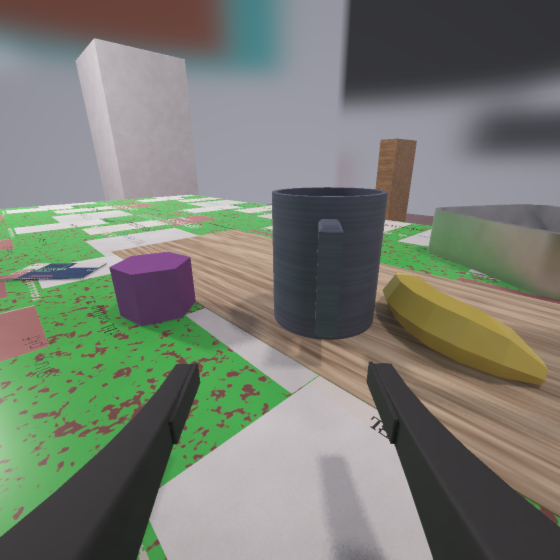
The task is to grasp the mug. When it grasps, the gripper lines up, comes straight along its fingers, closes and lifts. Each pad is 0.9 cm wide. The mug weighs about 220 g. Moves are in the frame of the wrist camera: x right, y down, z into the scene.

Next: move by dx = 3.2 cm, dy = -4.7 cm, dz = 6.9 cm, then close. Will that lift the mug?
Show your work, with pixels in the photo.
Open fingertips: (284, 256) and (386, 255)
Their height above the table: 5.8 cm
Way in: clear.
The fingers overlap it by 2.7 cm from their tips.
Width at the pads: 1.1 cm
Once gripped, the pads press on it head-on.
Weight: about 220 g
Center of mass: (325, 267)
The pads can hold that.
Answer: Yes.
